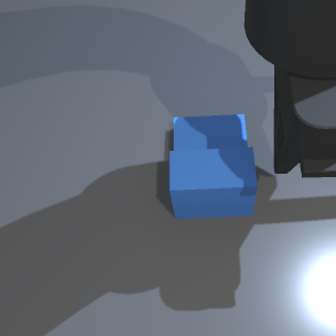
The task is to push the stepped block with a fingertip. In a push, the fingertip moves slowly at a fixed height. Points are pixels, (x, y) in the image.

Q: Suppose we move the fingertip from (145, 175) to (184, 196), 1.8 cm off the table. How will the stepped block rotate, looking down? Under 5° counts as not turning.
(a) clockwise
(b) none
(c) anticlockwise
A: c
